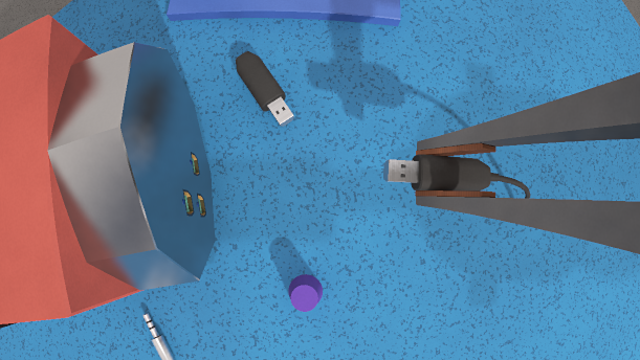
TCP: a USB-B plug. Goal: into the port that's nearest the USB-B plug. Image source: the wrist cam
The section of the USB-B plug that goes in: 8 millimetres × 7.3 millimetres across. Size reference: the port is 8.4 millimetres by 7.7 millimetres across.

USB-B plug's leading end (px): (385,170)
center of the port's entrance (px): (188,203)
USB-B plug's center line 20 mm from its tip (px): (434,173)
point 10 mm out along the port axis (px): (213,197)
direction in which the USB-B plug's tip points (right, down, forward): [-0.99, -0.02, -0.10]
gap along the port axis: 75 mm
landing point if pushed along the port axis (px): (191,209)
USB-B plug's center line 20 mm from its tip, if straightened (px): (435,161)

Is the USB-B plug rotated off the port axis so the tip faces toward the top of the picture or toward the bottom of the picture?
up

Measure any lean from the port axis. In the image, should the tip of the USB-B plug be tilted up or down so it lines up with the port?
down

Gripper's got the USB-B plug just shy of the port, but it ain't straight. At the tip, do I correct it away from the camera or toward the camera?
Away
